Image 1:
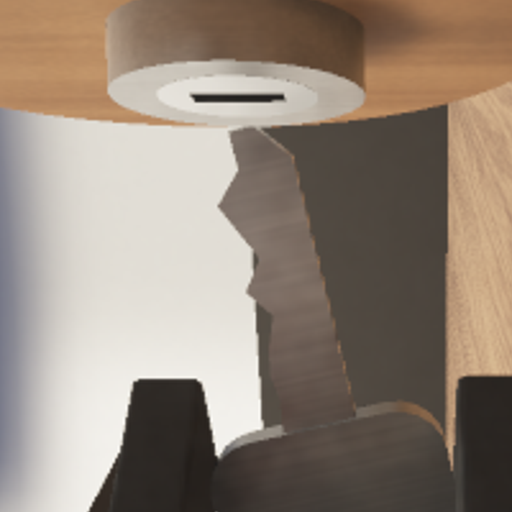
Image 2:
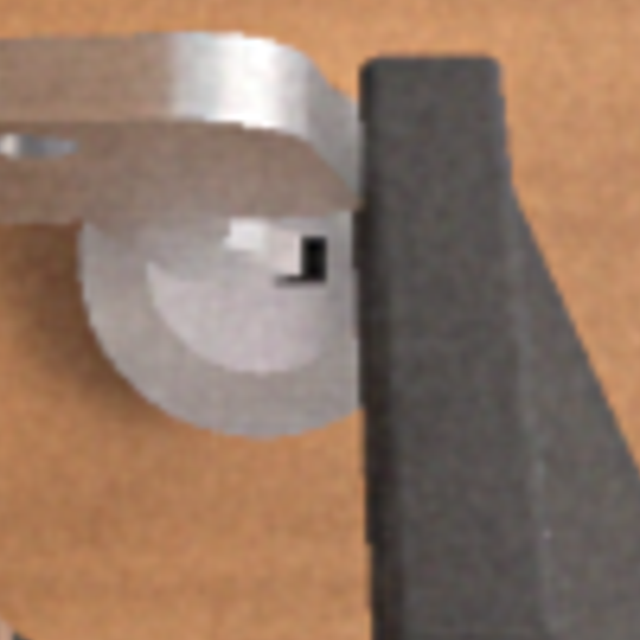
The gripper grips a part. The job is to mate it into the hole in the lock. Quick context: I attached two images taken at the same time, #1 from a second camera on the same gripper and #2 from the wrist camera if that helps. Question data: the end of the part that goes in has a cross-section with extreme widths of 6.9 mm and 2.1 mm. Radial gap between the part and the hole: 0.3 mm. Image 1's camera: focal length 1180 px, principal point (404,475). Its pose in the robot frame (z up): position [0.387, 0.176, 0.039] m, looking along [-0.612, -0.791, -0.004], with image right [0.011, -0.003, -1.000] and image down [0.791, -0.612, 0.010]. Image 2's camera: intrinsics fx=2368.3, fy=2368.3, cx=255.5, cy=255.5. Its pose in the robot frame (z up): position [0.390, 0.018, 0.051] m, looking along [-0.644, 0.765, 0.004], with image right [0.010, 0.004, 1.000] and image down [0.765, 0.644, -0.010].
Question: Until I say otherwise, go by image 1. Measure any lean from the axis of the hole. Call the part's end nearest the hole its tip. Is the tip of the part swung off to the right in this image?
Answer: No.

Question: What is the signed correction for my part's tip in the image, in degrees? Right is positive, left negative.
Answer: 14°

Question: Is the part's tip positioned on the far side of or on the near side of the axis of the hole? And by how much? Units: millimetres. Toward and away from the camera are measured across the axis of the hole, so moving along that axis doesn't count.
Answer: near side, 0.2 mm

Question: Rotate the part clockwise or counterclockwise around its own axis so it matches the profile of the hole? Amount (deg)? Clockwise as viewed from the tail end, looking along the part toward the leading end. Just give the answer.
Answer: 0°

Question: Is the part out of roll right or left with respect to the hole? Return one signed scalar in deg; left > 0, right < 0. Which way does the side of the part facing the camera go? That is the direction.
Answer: 0

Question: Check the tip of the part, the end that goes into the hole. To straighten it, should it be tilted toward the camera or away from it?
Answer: Away from it

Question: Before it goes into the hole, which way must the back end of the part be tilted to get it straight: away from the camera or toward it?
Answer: The back end must be tilted 16° toward the camera.
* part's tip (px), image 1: (241,128)
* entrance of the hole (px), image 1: (238,97)
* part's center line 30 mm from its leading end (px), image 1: (329,468)
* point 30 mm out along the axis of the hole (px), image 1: (245,469)
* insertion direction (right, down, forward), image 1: [-0.01, -1.00, -0.06]
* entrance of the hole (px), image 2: (261,260)
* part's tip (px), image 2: (257,269)
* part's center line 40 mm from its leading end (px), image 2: (49,119)
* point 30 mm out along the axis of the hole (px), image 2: (266,363)
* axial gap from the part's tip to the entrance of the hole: 2.5 mm
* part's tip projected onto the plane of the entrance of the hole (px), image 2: (256,262)
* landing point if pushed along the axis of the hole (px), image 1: (241,96)
